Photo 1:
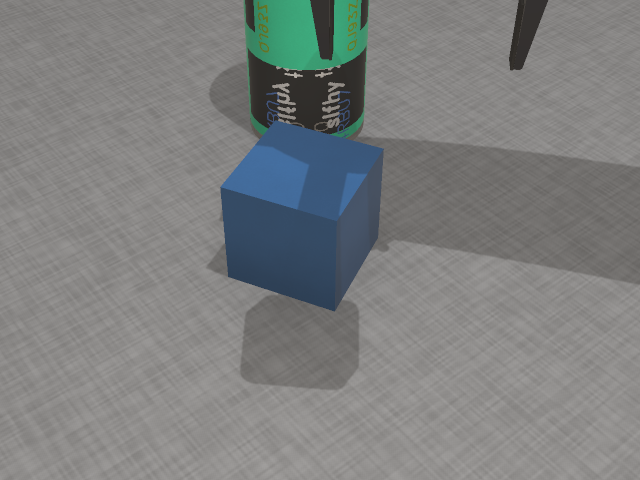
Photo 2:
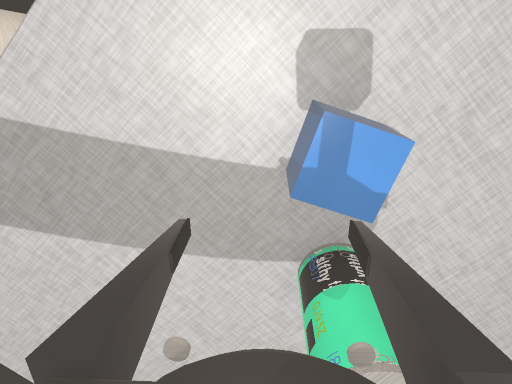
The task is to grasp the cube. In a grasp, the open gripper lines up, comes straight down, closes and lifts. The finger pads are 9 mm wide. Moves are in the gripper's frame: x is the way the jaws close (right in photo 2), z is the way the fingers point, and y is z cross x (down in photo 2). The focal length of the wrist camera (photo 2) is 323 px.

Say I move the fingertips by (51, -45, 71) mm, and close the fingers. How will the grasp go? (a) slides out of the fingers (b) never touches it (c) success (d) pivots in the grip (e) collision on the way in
a

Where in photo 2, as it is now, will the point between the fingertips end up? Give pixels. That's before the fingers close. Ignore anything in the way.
(353, 106)

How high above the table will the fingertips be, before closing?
36 mm
